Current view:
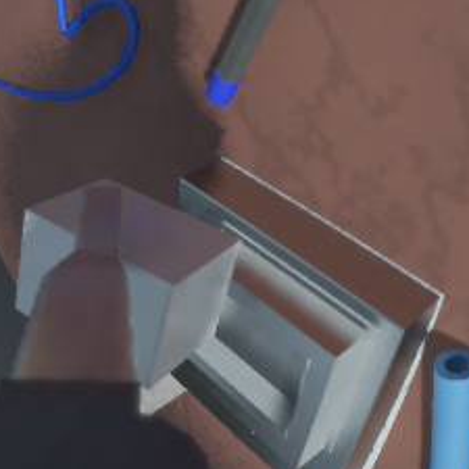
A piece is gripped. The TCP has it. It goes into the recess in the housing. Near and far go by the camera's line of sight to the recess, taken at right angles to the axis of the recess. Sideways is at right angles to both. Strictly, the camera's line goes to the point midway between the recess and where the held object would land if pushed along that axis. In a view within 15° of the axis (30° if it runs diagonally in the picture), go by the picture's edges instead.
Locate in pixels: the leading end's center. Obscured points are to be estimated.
(161, 254)
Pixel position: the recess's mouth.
(233, 352)
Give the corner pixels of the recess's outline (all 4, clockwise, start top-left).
(184, 267), (302, 361), (280, 436), (178, 344)
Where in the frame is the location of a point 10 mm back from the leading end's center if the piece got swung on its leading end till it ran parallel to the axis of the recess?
(130, 269)
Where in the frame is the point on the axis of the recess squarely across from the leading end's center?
(204, 370)
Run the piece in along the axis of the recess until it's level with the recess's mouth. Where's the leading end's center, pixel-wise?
(192, 238)
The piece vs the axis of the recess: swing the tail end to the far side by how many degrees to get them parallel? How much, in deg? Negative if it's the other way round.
21
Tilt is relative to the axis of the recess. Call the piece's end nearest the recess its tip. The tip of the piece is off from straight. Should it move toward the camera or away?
toward
